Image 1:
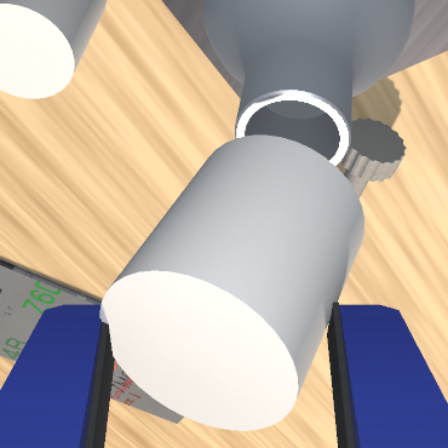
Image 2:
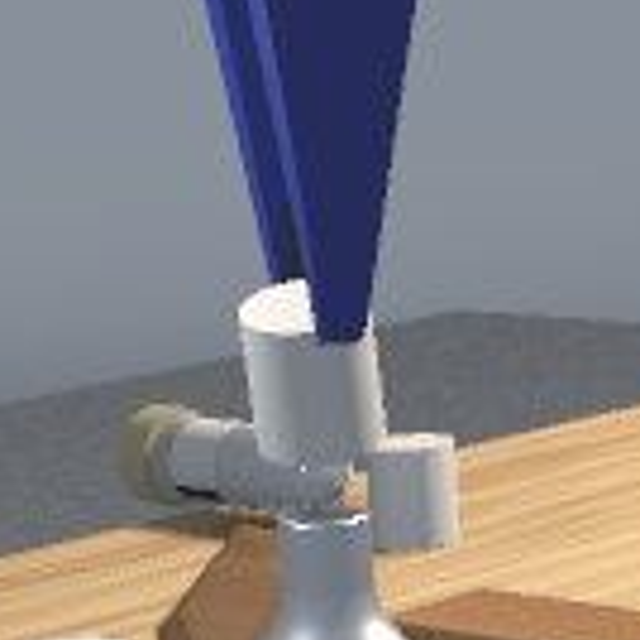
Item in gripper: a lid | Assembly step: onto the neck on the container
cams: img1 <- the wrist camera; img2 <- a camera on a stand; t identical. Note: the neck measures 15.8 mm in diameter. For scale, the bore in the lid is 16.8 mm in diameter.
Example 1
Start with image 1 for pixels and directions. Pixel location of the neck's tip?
(292, 138)

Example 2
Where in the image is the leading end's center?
(279, 208)

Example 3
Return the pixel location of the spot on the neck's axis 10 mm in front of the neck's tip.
(285, 189)

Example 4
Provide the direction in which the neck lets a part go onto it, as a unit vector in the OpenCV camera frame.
[0.13, -0.67, 0.73]

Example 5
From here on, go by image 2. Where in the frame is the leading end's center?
(322, 439)

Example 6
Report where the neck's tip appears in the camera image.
(323, 514)

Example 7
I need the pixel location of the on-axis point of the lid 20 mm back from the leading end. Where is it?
(307, 331)

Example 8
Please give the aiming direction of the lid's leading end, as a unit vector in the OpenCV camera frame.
[0.18, 0.89, 0.41]

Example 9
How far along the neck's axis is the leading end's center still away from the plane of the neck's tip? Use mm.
12.8 mm

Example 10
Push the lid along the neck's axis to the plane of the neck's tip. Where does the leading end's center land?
(327, 515)

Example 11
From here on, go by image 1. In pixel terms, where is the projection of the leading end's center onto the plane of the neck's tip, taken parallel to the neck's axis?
(287, 140)

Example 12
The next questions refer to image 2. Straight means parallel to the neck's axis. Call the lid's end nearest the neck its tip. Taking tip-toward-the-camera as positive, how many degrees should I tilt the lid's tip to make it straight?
16 degrees

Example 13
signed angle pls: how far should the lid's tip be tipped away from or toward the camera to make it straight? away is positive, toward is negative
-16°

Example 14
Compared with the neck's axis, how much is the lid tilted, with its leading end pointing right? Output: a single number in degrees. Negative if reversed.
3

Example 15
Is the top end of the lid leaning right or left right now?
Left

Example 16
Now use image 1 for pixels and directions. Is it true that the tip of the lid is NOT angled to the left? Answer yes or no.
yes
